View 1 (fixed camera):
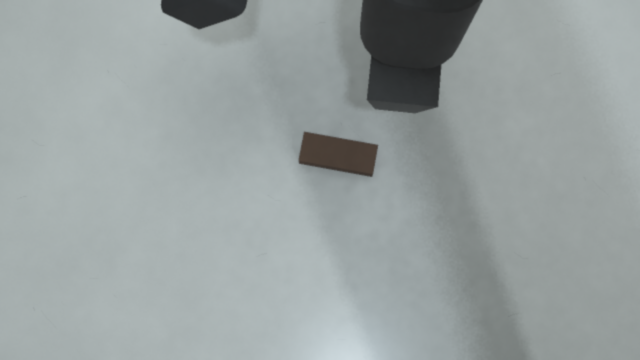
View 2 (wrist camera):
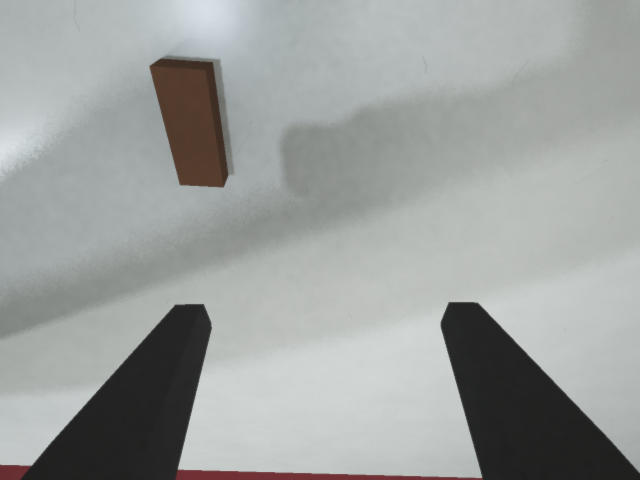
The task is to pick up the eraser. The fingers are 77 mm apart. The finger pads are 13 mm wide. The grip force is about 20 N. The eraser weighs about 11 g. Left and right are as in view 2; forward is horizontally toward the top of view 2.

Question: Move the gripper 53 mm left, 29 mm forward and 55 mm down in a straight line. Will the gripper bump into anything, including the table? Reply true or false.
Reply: false
